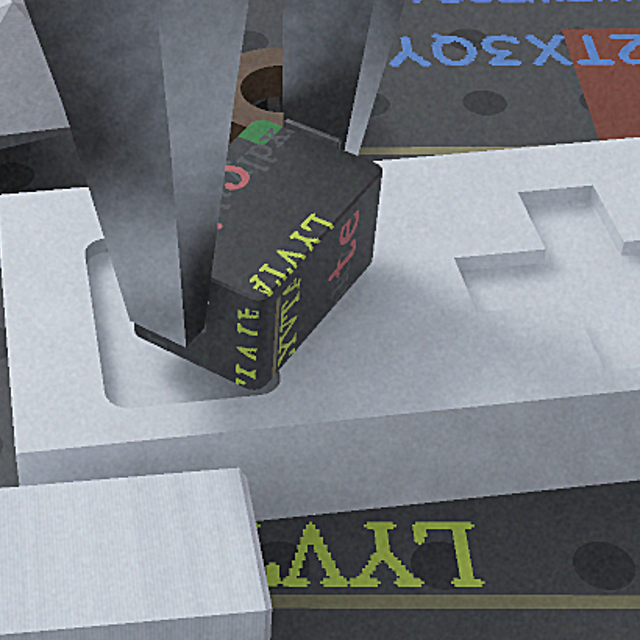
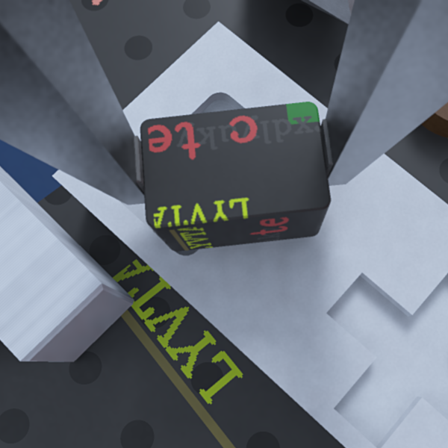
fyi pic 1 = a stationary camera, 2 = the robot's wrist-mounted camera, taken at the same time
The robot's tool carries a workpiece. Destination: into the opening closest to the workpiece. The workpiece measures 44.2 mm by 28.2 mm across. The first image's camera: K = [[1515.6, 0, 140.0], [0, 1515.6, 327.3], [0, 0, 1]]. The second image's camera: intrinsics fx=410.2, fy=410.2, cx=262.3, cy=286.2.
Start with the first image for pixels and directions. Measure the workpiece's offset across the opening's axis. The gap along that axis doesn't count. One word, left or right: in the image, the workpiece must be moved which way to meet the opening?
left
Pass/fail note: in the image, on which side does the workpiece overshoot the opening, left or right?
Right
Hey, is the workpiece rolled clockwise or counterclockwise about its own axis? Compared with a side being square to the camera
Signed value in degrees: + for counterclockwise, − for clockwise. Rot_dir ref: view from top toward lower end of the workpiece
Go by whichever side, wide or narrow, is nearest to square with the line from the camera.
-29.9
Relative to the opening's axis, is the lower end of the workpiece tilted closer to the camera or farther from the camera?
Farther
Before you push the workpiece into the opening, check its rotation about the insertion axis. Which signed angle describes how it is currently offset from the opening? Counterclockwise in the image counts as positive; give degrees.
-41.6°
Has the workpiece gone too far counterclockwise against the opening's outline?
No
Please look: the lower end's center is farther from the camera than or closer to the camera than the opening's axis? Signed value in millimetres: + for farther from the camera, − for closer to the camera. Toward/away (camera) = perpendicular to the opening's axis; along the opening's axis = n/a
2.8
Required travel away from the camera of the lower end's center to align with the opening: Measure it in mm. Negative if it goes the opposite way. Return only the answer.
-2.8
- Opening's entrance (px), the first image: (178, 312)
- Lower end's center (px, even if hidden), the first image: (255, 295)
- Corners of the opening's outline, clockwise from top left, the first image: (82, 240), (240, 225), (284, 392), (107, 410)
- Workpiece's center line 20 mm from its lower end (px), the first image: (259, 215)
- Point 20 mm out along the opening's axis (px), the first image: (177, 230)
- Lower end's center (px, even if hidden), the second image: (240, 198)
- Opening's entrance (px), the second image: (203, 170)
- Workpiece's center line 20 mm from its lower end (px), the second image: (234, 167)
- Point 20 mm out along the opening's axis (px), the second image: (192, 134)
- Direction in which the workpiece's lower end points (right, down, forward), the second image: [0.02, 0.17, 0.99]
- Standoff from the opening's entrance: 2.1 mm
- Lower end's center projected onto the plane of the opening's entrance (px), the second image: (240, 201)
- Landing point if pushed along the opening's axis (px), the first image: (255, 303)
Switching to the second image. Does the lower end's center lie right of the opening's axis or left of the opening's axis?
Right
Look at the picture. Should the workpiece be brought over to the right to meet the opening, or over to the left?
left
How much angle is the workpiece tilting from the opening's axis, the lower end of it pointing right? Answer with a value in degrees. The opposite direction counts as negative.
1.3
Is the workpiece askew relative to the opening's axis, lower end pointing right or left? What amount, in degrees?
Right, 1.3 degrees
